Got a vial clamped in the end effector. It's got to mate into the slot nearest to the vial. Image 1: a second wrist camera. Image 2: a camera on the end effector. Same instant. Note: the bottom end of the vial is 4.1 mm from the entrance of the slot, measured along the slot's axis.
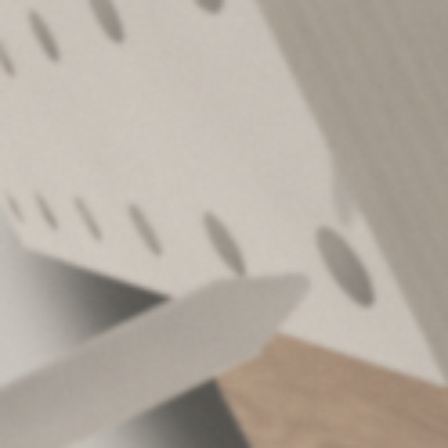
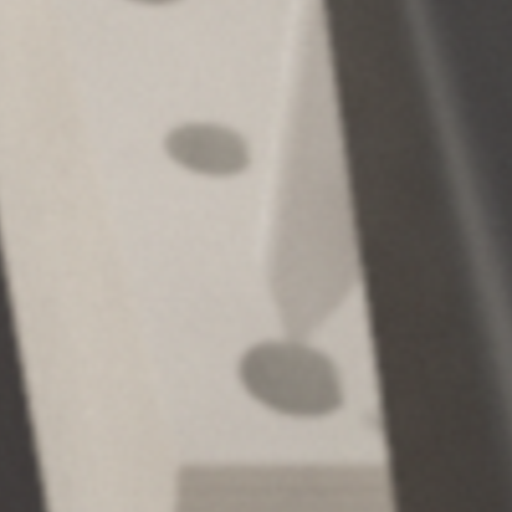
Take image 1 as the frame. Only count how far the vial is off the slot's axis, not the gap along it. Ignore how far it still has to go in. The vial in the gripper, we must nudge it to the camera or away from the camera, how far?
To the camera, 1.0 mm.
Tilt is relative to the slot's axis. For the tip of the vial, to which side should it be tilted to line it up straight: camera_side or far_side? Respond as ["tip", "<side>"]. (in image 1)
["tip", "camera_side"]
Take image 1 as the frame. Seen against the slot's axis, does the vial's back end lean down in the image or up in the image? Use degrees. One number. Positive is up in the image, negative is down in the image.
1
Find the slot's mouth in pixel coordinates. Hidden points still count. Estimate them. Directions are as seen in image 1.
x=344, y=266
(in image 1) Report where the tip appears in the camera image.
x=305, y=281
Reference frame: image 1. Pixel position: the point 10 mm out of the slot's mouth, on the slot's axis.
x=263, y=310
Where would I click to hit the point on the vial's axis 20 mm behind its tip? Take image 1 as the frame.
x=144, y=361
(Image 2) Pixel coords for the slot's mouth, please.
x=293, y=377
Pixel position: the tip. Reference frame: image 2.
x=296, y=335
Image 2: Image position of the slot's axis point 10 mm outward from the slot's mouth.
x=301, y=293
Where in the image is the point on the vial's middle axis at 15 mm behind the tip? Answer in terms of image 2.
x=316, y=209
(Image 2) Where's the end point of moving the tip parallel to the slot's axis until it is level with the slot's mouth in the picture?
x=293, y=369
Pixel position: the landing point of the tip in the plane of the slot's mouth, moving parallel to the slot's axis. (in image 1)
x=338, y=263
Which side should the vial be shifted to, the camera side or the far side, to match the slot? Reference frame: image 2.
The camera side, 1.2 mm.
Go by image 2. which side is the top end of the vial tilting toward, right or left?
right
